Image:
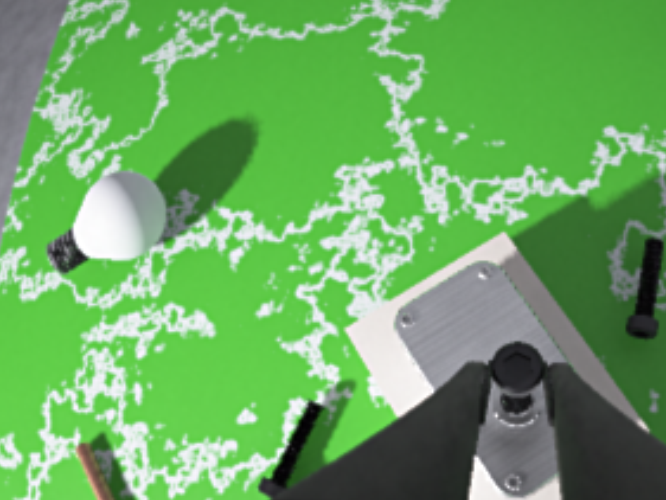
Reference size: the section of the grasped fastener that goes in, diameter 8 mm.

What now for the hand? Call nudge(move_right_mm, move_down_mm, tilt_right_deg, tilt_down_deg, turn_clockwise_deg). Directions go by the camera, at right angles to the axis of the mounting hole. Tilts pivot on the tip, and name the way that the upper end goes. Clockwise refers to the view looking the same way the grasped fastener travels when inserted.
nudge(0.0, 0.0, 0, 0, 0)
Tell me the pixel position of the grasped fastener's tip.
(517, 399)
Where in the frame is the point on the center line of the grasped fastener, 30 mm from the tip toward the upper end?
(517, 375)
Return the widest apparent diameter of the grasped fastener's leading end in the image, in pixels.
27 px
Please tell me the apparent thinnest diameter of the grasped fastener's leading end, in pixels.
26 px
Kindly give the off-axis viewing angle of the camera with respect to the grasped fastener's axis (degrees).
11°
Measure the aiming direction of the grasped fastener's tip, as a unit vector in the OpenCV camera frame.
[0.03, 0.34, 0.94]
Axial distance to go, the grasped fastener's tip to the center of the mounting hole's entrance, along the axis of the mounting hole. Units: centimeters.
Can't tell exactly when looking along the axis: probably 0.00 to 1.30 cm. A look from the side would settle it.
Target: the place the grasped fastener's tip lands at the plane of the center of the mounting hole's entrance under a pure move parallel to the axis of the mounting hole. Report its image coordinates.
(517, 399)
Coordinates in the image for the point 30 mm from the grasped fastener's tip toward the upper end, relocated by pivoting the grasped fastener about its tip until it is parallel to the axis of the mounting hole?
(517, 375)
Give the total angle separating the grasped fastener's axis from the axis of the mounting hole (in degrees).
0°
